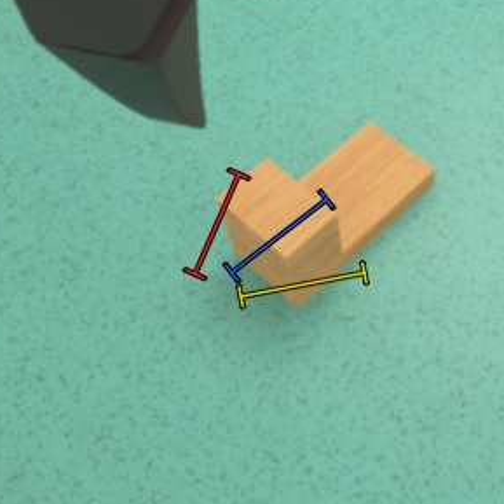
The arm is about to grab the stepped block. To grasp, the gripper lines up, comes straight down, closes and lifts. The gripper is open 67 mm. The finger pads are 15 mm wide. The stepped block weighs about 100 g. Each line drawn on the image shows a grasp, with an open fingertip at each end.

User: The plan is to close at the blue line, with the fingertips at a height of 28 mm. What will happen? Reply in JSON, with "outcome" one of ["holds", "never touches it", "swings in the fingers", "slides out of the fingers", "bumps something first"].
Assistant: {"outcome": "holds"}
